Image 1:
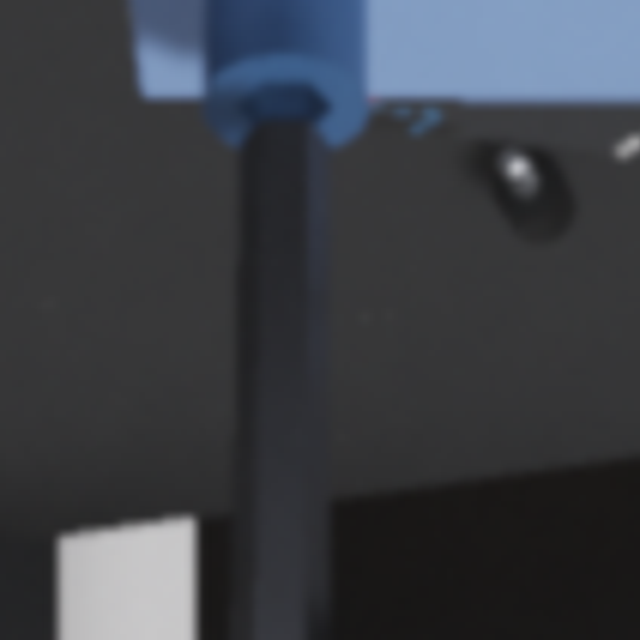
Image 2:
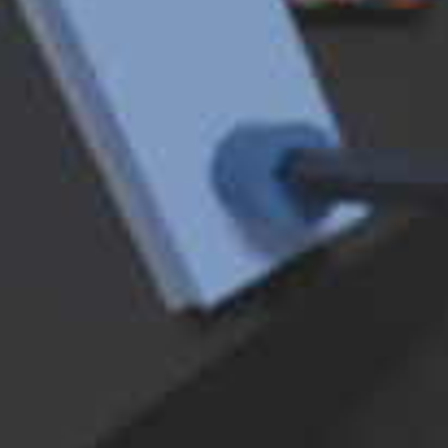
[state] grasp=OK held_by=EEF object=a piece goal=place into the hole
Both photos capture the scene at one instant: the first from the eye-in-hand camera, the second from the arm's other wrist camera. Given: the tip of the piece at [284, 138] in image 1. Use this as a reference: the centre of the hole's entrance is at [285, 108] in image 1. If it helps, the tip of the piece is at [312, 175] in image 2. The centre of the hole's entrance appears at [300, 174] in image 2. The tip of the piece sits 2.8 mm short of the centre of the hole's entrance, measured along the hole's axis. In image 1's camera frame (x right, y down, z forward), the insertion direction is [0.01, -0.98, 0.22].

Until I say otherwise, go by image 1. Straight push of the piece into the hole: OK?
Yes. It's lined up and straight, so slide it straight in.
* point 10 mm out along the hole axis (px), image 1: [284, 214]
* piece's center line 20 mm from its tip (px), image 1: [282, 356]
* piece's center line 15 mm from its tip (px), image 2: [381, 180]
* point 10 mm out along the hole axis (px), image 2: [343, 178]
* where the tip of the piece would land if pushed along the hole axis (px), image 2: [301, 174]
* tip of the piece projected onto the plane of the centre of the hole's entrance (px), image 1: [285, 108]
